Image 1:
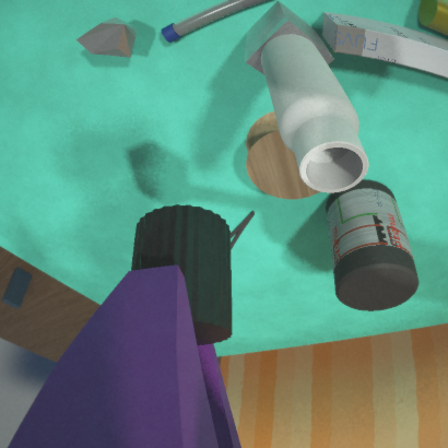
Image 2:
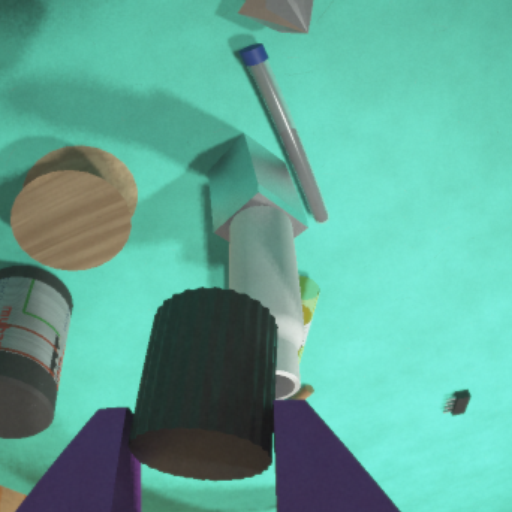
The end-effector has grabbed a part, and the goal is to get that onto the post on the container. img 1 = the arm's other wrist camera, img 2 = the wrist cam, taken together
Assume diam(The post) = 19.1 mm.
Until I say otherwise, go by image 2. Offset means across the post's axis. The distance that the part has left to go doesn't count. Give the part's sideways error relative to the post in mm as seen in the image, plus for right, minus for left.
-13.1 mm
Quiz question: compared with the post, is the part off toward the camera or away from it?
Toward it
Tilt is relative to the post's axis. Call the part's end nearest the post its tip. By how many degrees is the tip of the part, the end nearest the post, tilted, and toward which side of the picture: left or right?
5° to the right
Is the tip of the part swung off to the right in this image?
Yes.
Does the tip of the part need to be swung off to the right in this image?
No.
